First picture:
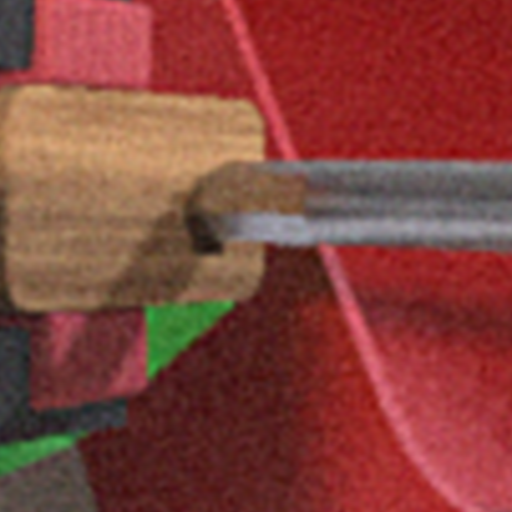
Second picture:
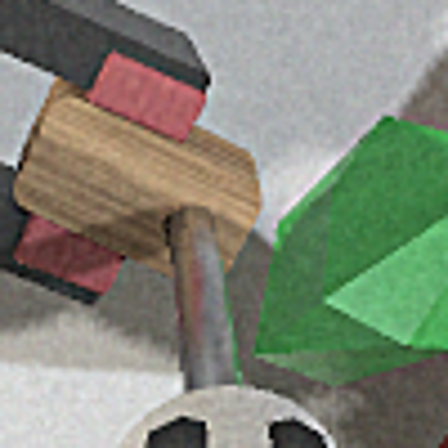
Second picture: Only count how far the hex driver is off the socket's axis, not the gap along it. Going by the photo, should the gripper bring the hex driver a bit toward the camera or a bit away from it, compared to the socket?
A bit away from the camera, 1.2 mm.

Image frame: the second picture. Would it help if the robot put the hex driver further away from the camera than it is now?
Yes

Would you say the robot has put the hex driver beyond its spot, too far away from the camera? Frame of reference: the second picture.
No

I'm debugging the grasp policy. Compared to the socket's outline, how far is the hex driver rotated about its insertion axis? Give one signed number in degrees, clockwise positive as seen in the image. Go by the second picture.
-17°
